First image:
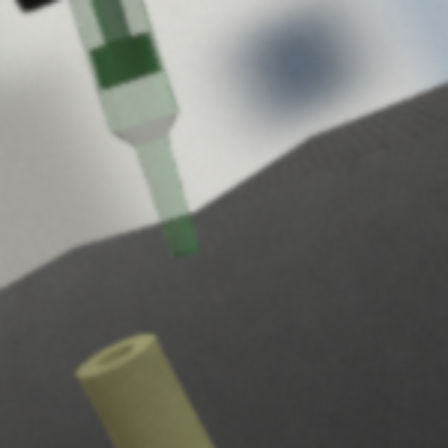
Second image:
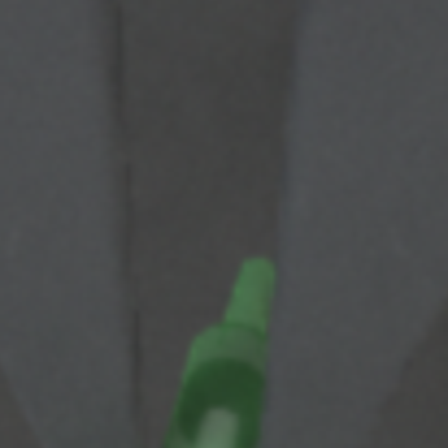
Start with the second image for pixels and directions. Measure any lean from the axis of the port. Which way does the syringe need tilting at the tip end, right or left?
Left
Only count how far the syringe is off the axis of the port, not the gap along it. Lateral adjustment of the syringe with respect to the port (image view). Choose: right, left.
Right
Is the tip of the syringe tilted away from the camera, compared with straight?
Yes
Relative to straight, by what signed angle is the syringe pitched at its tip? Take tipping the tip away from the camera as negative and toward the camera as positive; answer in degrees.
-4.6°
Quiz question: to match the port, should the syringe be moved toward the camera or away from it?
Toward it
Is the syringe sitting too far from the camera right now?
Yes
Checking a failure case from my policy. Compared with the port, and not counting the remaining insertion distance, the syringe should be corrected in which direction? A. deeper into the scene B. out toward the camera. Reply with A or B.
B
